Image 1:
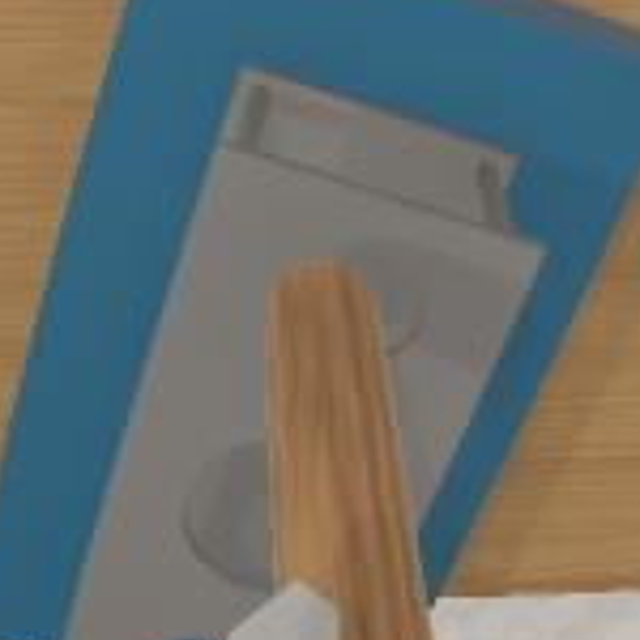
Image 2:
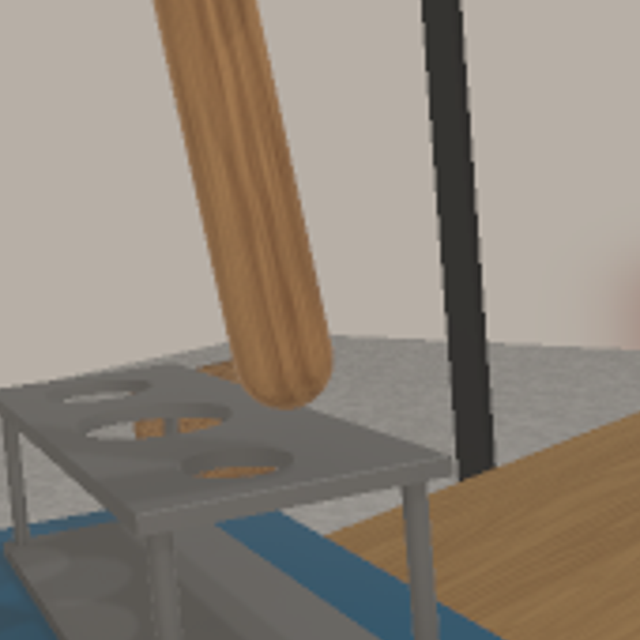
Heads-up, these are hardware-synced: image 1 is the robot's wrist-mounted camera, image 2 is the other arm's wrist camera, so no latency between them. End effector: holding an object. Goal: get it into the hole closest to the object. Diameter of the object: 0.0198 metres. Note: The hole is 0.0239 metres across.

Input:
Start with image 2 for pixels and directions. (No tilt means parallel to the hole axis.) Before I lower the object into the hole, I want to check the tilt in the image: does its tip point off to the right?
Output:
Yes
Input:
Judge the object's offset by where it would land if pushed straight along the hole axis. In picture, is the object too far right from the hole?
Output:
Yes
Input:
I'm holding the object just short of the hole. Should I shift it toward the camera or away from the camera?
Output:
I should shift it away from the camera.
